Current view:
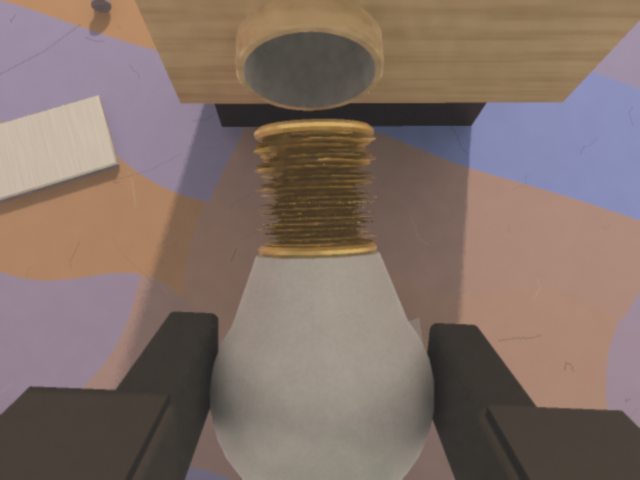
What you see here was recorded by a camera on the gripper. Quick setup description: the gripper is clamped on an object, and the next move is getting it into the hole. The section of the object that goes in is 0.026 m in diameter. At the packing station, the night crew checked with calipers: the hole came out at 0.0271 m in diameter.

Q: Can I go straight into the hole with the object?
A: No. Swing the object's tail end 18° toward the camera, pivoting on its leading end. Shift the object 0.6 mm left and 4.6 mm toward the camera. Then guide it straight in.
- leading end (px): [313, 129]
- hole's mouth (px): [309, 74]
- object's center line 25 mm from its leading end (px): [317, 248]
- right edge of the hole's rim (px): [375, 73]
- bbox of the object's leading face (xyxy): [257, 119, 370, 137]
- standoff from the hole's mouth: 10.1 mm
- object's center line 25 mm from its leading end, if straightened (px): [316, 245]
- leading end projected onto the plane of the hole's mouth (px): [313, 86]
